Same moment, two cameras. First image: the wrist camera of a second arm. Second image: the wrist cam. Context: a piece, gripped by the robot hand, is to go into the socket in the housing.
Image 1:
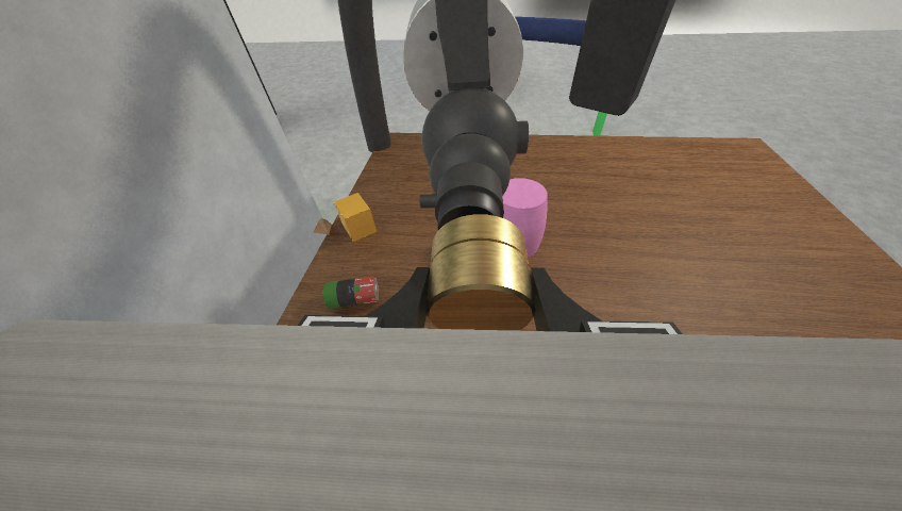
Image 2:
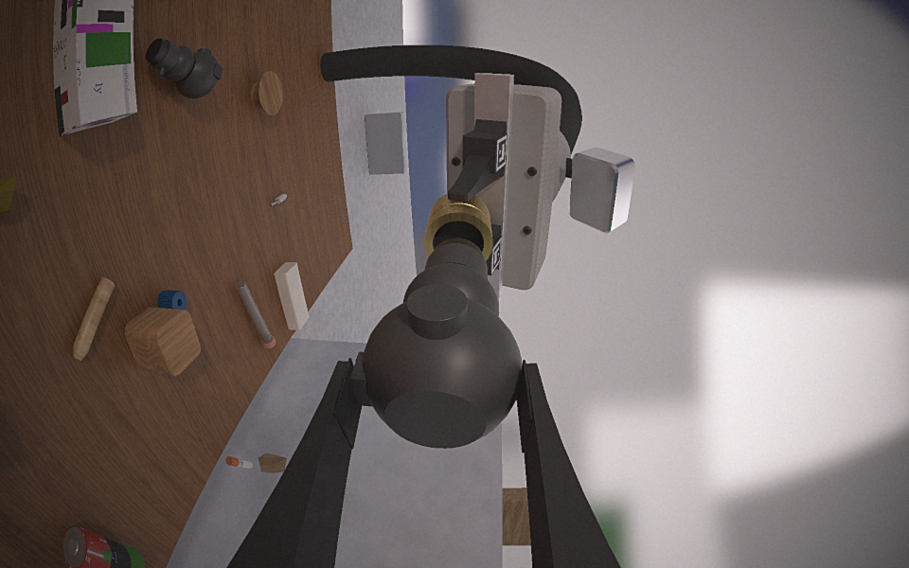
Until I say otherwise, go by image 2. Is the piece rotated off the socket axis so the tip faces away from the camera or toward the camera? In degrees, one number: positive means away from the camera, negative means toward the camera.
0.2

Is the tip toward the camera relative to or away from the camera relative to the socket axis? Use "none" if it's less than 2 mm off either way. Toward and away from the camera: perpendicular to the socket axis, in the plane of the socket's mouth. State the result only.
away

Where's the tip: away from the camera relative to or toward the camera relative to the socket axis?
away

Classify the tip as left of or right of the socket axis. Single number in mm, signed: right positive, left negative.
0.1

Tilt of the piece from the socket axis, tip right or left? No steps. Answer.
right

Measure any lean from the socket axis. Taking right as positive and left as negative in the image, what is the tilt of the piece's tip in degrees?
3.1°
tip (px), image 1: [469, 229]
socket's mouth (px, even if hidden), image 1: [478, 248]
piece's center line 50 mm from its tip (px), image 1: [469, 151]
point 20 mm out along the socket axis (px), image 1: [477, 205]
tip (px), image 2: [458, 260]
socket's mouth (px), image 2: [458, 243]
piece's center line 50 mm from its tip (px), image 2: [445, 347]
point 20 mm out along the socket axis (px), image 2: [457, 270]
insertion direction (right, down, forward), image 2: [0.00, -0.57, 0.82]
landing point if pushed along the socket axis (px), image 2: [458, 250]
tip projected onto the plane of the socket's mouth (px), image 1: [469, 248]

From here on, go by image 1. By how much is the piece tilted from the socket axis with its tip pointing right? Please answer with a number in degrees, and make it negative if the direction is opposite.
-0.3
